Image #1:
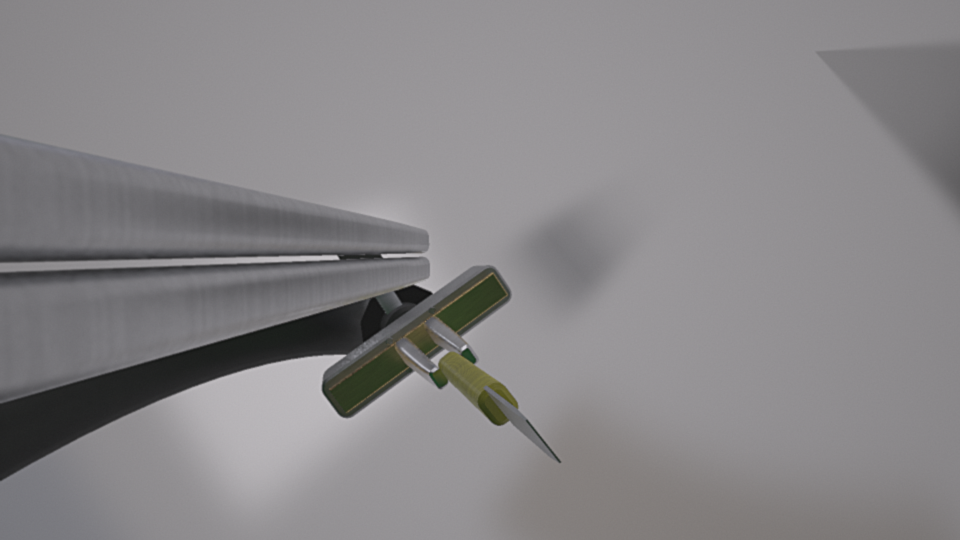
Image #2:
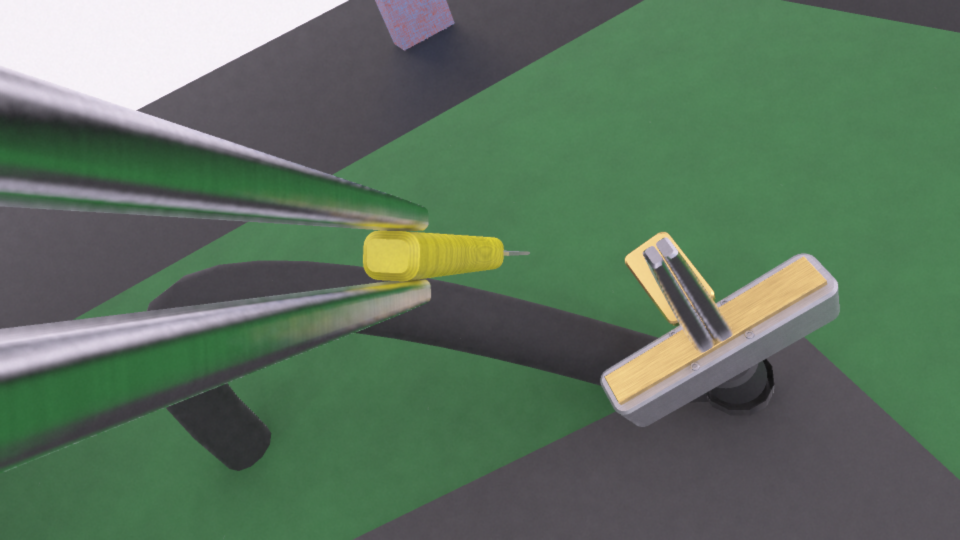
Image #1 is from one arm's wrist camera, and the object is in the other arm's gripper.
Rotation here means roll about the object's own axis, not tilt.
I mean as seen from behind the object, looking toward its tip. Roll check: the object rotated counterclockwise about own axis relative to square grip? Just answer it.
no
